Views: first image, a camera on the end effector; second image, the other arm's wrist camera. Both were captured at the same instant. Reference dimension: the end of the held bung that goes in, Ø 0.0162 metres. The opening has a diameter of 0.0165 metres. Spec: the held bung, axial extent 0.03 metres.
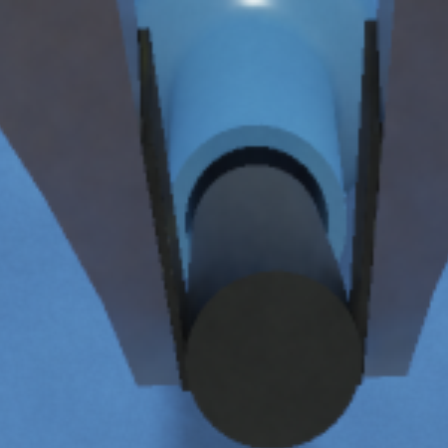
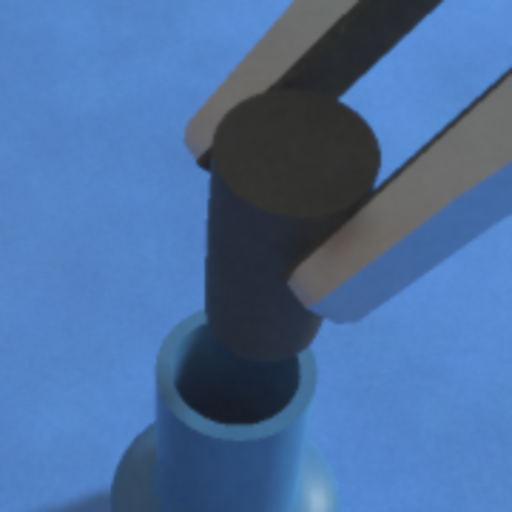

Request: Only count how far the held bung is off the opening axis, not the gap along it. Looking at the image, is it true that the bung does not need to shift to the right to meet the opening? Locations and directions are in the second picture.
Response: Yes
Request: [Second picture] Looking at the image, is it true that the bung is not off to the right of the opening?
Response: No
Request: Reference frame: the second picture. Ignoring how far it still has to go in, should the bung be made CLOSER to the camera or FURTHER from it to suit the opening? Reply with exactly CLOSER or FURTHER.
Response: CLOSER
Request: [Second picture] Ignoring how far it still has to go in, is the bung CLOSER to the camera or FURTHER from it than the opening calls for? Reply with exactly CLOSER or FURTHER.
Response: FURTHER
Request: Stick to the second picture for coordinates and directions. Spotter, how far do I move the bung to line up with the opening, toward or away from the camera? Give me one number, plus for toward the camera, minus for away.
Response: +1.9 mm
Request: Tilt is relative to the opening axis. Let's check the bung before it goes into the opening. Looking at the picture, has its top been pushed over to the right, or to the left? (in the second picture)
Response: Right
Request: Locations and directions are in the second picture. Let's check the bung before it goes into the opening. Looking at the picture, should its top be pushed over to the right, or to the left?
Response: Left
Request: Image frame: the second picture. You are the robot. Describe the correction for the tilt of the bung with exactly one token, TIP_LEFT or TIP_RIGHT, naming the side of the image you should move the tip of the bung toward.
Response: TIP_RIGHT
